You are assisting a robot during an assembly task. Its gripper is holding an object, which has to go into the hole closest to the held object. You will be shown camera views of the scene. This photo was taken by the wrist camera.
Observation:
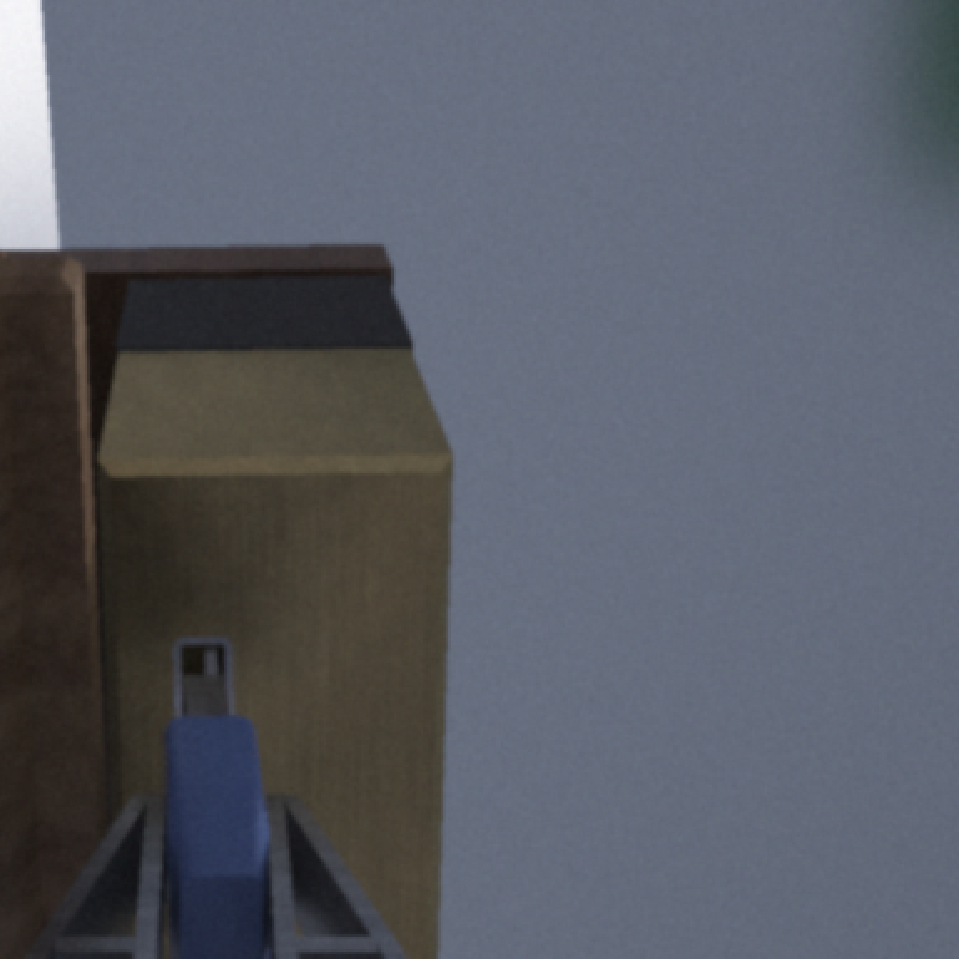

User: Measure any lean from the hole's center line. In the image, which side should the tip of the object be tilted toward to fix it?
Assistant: Right

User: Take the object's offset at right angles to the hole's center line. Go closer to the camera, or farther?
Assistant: Farther.

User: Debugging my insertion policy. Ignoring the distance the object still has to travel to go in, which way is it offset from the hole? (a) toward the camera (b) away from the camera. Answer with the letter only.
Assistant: a
